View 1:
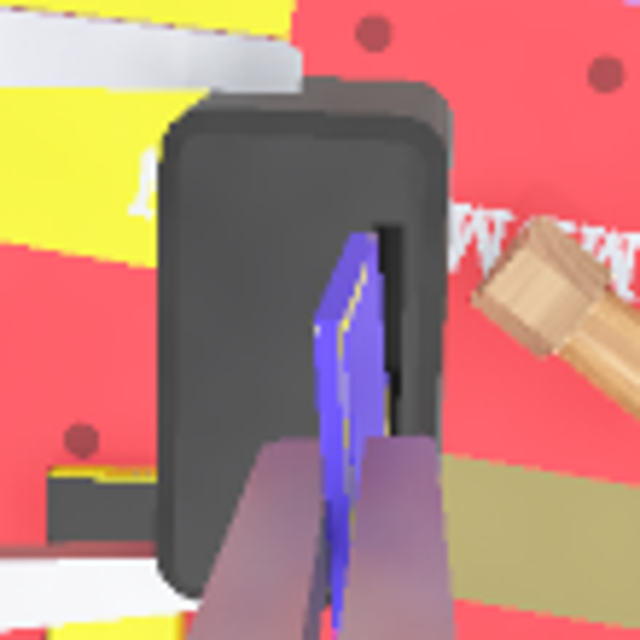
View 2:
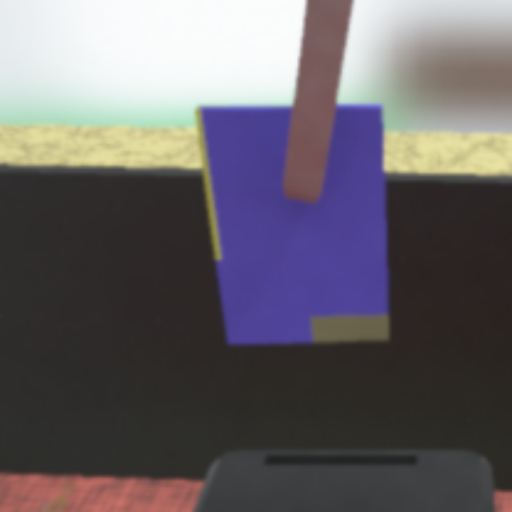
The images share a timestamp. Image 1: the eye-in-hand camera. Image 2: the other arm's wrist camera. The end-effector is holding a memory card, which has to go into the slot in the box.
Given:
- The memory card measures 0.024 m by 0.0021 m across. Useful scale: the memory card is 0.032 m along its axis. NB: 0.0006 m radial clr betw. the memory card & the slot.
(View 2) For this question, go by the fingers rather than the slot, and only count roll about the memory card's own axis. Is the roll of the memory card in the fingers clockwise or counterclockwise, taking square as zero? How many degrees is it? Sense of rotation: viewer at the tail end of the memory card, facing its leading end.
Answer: 0°
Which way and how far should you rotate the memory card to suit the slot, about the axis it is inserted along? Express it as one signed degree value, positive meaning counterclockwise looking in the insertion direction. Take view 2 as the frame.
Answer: -5°
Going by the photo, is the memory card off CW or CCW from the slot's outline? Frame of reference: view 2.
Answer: It's off 5° CCW.
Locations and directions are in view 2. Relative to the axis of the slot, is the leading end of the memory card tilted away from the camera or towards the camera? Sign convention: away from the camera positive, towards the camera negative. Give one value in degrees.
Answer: 1
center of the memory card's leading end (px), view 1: (373, 376)
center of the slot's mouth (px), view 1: (383, 357)
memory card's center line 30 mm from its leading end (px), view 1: (342, 487)
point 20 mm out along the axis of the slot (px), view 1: (371, 414)
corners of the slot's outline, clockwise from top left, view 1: (369, 222), (405, 223), (396, 489), (361, 488)
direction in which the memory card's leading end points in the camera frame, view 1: [-0.01, -0.21, 0.98]
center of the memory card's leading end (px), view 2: (309, 340)
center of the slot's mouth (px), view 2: (340, 460)
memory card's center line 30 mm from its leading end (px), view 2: (291, 123)
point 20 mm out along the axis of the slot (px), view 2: (332, 345)
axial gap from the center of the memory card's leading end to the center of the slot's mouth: 21 mm
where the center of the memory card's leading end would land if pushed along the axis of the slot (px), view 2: (320, 459)
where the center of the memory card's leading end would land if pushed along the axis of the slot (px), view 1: (385, 322)
